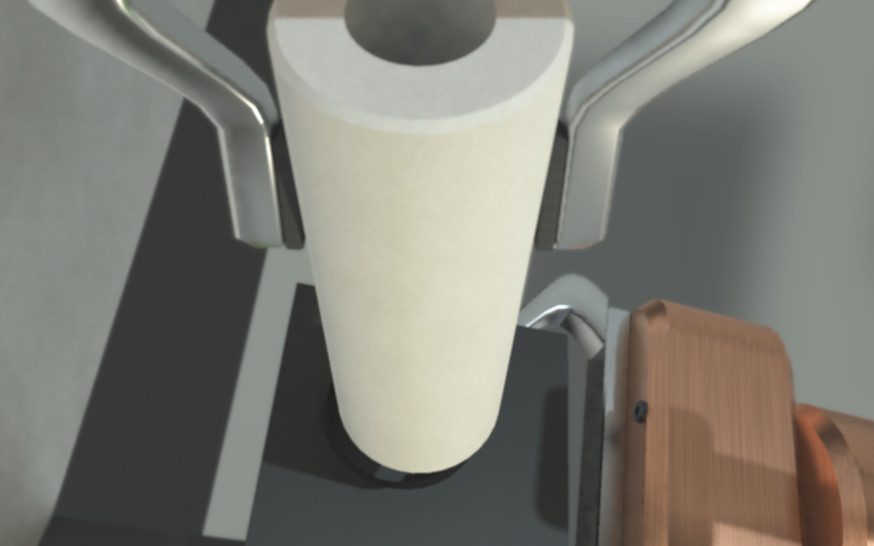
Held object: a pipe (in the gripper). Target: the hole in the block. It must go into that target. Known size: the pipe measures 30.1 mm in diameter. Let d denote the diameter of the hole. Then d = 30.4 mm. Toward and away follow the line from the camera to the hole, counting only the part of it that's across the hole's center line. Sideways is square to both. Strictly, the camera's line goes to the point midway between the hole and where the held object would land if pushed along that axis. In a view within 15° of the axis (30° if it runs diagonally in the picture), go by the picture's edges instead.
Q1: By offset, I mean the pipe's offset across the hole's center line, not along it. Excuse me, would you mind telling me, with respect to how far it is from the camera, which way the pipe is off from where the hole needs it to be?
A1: Too near the camera

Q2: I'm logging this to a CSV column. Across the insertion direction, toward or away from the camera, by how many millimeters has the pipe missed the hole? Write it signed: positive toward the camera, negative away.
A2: 3

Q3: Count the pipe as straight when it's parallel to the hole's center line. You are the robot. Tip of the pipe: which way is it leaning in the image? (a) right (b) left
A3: a

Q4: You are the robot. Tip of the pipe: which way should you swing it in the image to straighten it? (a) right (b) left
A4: b
